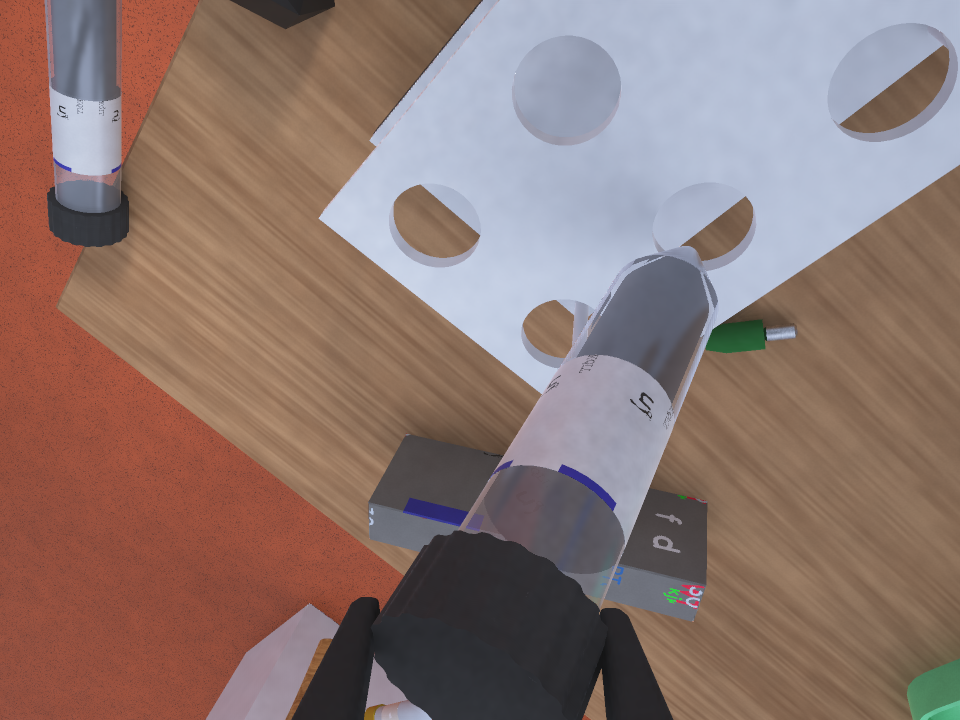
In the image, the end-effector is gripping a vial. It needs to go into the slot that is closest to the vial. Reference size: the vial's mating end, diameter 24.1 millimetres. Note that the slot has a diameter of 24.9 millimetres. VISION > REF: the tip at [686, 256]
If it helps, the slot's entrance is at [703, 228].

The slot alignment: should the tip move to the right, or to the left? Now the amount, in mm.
right, 5 mm
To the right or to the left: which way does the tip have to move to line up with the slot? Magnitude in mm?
right, 5 mm
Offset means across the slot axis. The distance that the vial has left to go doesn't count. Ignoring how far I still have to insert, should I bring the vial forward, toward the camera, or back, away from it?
I should bring it forward.
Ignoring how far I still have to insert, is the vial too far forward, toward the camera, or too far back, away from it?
It's too far back.
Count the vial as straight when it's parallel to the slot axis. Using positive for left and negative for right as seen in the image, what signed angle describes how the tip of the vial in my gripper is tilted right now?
-17°
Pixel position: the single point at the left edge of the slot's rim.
[653, 239]
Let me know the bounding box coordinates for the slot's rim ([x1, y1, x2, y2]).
[652, 182, 756, 271]
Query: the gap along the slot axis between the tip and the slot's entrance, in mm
9 mm
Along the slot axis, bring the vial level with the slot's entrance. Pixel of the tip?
[683, 238]
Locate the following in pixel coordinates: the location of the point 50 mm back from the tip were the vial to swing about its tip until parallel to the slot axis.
[705, 389]
